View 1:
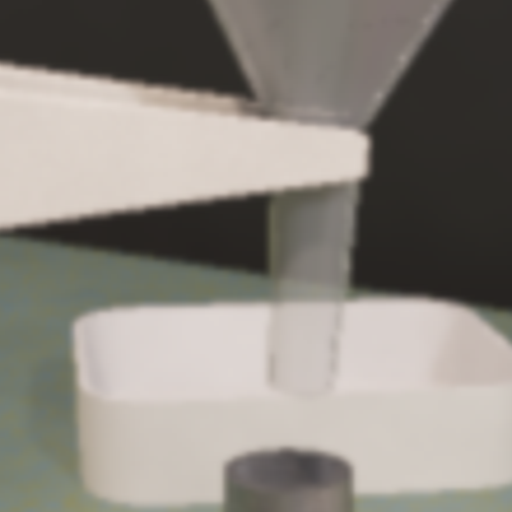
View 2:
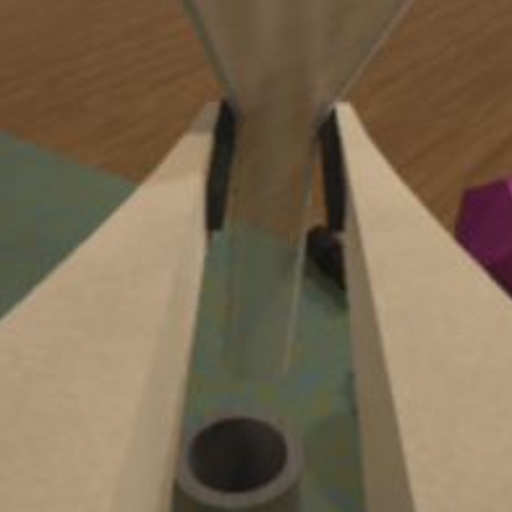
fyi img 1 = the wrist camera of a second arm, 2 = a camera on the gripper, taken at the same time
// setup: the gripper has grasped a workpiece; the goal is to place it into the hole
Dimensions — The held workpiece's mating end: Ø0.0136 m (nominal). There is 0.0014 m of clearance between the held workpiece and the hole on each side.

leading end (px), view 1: [301, 384]
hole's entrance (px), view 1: [288, 469]
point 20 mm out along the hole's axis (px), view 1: [289, 351]
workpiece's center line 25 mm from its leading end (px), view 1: [310, 234]
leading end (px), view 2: [254, 362]
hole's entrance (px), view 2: [237, 453]
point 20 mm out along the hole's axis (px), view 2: [235, 344]
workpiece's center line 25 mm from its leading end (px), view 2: [268, 217]
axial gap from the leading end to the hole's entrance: 15 mm
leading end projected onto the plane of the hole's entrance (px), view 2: [255, 444]
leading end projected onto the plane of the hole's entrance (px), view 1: [300, 474]

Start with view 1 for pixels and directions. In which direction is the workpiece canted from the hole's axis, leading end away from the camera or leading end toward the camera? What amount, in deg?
away, 5 degrees

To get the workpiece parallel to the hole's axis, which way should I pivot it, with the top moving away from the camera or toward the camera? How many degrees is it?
away, 5 degrees

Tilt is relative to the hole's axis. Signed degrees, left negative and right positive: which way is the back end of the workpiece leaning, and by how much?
+3°

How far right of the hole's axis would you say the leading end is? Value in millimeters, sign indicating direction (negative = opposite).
2

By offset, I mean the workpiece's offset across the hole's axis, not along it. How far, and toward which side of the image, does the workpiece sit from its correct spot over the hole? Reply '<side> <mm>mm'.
right 2mm

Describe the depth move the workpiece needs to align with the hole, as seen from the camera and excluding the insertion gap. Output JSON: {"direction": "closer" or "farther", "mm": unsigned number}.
{"direction": "farther", "mm": 3}

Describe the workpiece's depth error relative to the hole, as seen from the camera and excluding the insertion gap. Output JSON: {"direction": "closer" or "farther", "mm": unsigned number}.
{"direction": "closer", "mm": 3}

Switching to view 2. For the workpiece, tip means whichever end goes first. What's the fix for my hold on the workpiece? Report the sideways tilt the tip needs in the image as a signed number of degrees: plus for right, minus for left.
6°

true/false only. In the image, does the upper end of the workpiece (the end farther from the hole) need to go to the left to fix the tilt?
true
